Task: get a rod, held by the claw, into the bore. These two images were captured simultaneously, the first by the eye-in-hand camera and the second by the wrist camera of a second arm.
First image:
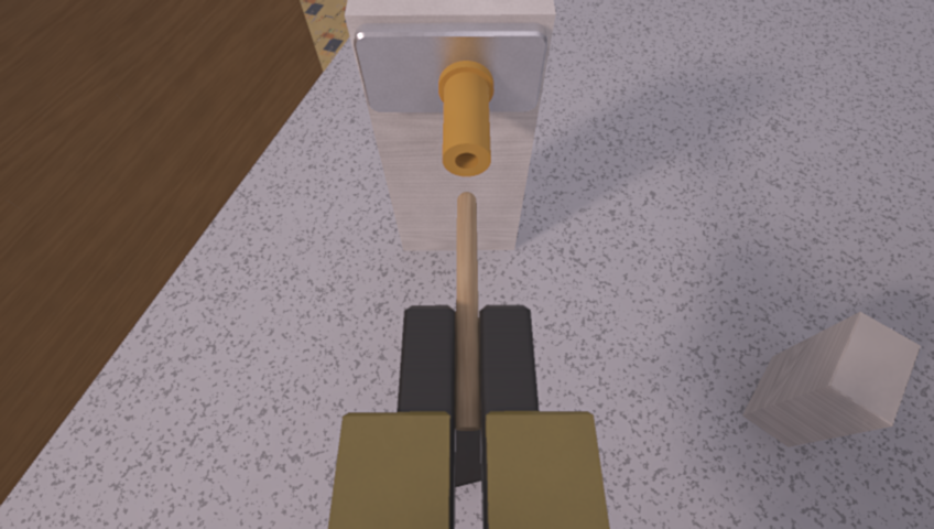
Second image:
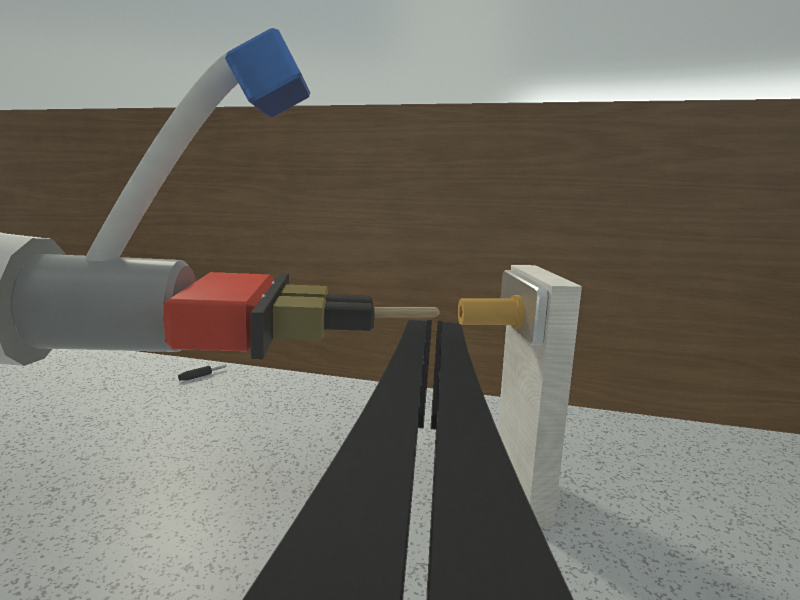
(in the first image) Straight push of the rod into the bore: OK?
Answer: Yes. It's lined up and straight, so slide it straight in.
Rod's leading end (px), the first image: (466,193)
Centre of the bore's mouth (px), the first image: (466,160)
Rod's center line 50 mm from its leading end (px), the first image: (467,353)
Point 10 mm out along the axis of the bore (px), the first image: (466,186)
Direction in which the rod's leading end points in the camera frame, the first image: [-0.01, -0.88, 0.48]
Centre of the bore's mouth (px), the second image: (460,311)
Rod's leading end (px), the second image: (439,312)
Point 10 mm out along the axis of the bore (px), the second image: (444,311)
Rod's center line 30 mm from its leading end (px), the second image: (388,312)
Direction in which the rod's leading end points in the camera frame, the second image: [1.00, 0.00, 0.10]
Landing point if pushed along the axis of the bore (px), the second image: (460,312)
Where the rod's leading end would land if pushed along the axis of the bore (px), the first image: (466,161)
